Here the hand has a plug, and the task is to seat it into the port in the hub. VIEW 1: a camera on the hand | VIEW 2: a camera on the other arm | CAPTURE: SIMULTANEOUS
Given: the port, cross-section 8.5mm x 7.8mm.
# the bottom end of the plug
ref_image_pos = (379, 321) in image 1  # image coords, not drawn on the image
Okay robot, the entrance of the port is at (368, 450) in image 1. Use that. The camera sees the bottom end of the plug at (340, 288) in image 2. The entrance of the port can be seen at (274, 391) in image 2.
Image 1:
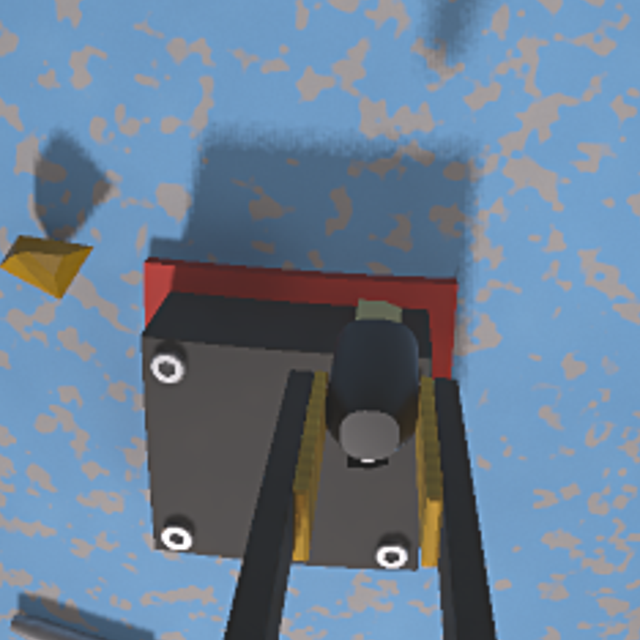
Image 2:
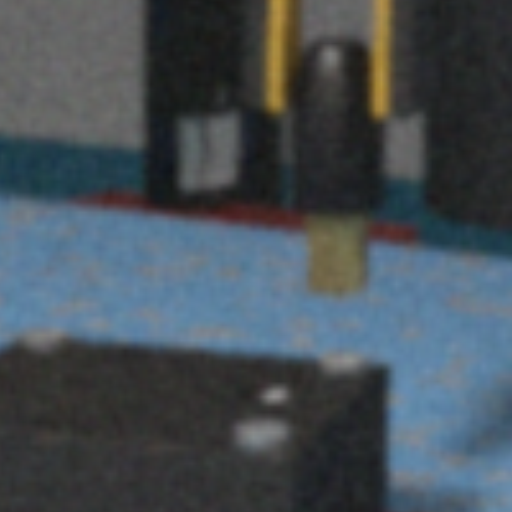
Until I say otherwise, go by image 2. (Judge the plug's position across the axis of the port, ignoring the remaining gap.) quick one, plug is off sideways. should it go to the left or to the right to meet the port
to the left

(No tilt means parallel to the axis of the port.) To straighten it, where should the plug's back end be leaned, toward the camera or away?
It should be leaned away from the camera.

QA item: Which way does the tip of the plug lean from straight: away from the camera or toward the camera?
The tip leans 3° away from the camera.

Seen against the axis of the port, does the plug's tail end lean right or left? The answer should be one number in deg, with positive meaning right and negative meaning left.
-2

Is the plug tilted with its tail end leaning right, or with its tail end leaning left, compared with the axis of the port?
left

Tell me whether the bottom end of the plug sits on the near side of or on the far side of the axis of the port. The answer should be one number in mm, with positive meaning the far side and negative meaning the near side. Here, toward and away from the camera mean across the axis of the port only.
30

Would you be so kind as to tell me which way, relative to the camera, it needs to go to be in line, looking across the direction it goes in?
Toward the camera
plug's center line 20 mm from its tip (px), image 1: (374, 379)
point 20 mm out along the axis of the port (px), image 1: (365, 509)
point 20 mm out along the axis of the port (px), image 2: (276, 241)
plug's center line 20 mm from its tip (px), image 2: (338, 151)
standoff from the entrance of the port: 8 mm
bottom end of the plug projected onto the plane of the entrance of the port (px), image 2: (338, 341)
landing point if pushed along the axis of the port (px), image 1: (379, 304)

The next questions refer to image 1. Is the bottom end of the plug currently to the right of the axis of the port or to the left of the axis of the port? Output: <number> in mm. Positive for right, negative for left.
1

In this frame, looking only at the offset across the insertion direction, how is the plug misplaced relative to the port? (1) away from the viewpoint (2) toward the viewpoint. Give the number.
2

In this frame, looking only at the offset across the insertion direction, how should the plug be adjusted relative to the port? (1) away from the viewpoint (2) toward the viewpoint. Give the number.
1
